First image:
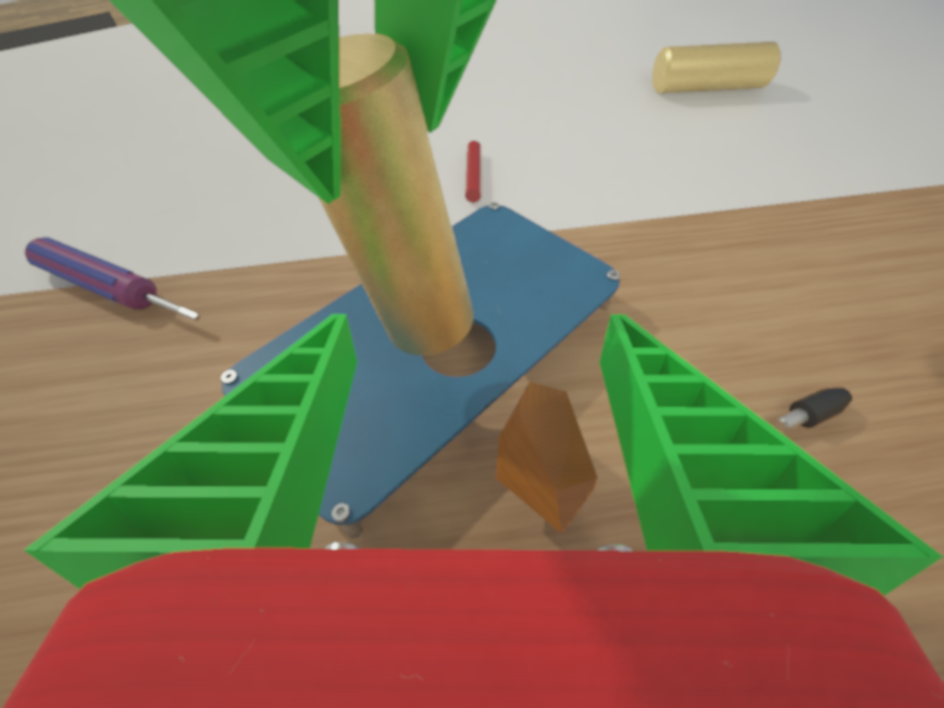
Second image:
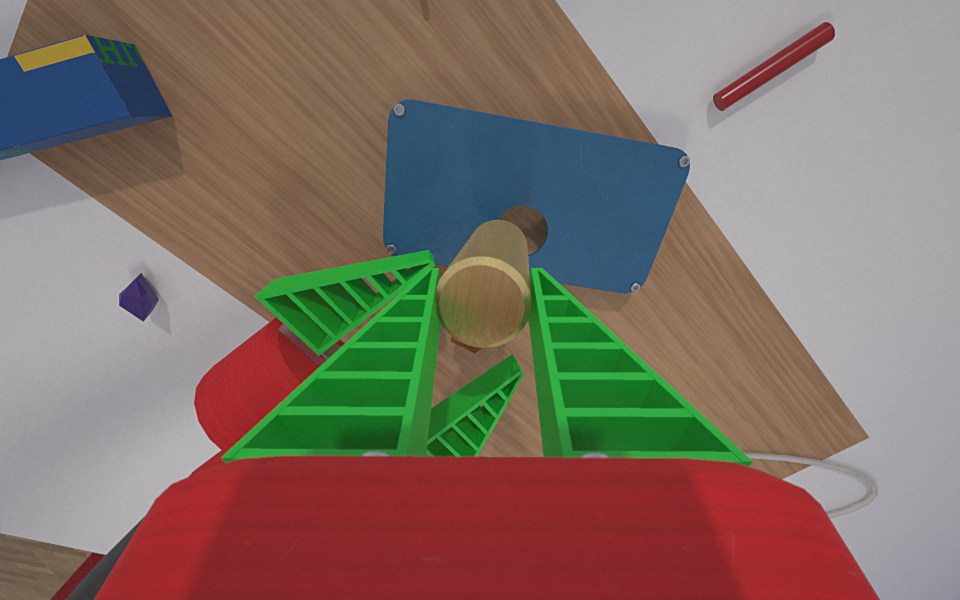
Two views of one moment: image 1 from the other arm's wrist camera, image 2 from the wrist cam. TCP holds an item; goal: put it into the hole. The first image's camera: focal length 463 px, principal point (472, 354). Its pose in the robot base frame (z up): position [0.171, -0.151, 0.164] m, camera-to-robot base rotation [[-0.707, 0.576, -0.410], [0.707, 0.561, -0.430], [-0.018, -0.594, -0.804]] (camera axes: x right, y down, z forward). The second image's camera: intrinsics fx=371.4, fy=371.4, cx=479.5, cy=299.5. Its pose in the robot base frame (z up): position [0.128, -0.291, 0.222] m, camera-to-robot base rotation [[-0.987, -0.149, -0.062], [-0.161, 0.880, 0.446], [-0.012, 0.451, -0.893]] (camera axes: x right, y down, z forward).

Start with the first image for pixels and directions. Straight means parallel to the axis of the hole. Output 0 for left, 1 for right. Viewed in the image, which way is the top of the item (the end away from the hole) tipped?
0
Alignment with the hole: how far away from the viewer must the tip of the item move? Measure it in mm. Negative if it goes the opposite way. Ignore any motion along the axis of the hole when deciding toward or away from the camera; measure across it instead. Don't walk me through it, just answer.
10
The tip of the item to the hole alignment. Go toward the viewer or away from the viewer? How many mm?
away, 10 mm
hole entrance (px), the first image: (458, 345)
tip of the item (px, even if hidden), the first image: (431, 323)
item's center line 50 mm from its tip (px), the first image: (383, 195)
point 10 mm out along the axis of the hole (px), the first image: (457, 329)
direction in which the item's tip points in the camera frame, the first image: [0.17, 0.58, 0.80]
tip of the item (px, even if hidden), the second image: (498, 248)
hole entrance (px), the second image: (521, 232)
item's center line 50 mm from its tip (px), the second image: (490, 277)
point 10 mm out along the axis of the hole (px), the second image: (522, 238)
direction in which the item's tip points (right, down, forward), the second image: [0.11, -0.34, 0.93]
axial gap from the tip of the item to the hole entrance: 27 mm
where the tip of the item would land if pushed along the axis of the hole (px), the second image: (496, 233)
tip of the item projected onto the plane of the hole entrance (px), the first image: (437, 369)
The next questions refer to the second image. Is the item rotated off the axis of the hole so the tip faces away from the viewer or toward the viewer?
away
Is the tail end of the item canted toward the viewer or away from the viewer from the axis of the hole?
toward
